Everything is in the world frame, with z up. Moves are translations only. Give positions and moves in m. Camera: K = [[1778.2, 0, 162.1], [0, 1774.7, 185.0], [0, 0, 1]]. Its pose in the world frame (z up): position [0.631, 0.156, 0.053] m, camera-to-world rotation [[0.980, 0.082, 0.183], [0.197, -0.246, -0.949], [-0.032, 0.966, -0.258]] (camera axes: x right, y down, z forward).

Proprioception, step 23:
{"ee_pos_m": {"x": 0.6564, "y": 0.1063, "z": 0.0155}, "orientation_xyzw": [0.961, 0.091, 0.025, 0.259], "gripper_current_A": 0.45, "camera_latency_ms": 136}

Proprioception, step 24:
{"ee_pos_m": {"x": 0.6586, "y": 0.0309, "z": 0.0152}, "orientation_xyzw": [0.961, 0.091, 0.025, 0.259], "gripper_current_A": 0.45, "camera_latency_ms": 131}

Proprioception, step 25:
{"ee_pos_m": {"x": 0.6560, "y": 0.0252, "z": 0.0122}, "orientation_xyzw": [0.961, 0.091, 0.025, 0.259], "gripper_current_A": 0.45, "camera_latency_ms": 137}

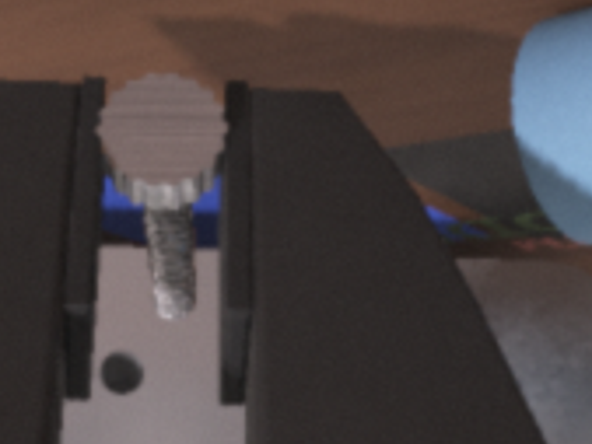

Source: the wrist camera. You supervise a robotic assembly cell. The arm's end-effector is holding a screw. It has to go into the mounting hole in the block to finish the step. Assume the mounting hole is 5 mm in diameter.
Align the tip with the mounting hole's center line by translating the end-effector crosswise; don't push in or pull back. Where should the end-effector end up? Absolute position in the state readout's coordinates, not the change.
{"x": 0.6508, "y": 0.0242, "z": 0.0126}

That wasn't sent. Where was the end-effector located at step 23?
{"x": 0.6564, "y": 0.1063, "z": 0.0155}
